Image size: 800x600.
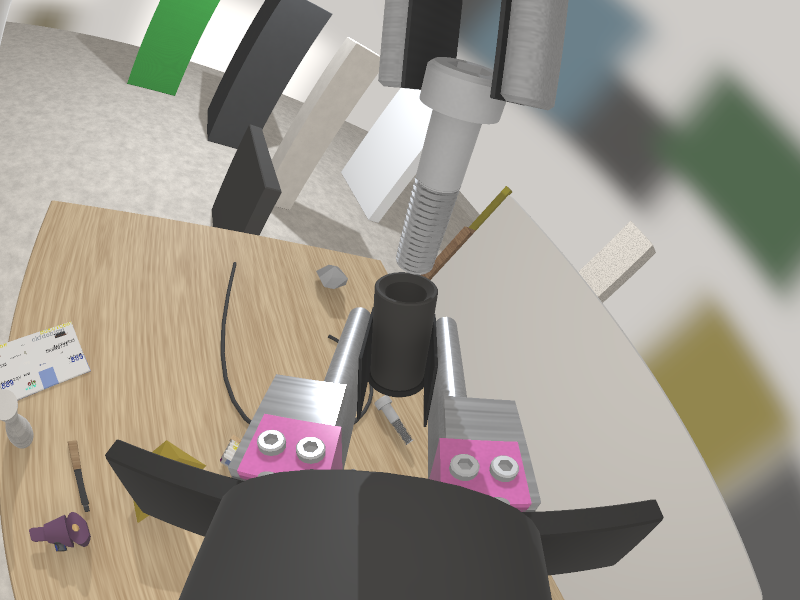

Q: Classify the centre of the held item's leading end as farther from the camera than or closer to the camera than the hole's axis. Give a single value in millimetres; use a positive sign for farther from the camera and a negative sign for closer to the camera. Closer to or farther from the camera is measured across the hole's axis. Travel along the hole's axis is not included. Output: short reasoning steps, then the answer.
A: Tip at (414, 261), hole at (406, 286)
Gap along the axis ≈ 7.2 mm
Pushed straight in, it lands at (412, 282)
Its miss has a component of 5.3 px farther from the camera
Scale that way ≈ 1.64 px/mm
Offset = 5.3 / 1.64 = 3.2 mm
=> 3.2

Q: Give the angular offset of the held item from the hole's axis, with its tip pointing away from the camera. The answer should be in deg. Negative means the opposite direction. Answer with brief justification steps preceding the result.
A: If it were straight, the held item would be seen about 63° from end-on
It's seen about 48° from end-on
Its rear end leans 63 - 48 = 15° closer to the camera, so its tip points farther from the camera
=> 15

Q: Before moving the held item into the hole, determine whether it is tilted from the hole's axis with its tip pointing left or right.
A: Left

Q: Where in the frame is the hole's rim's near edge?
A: (405, 298)

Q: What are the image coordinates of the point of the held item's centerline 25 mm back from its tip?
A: (434, 192)

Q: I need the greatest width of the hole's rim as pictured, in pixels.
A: 43

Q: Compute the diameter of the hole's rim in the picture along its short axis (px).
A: 22

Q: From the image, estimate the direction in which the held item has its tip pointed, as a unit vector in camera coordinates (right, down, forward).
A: [-0.18, 0.64, 0.75]

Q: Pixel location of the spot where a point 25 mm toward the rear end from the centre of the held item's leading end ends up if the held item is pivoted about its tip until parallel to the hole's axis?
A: (423, 181)
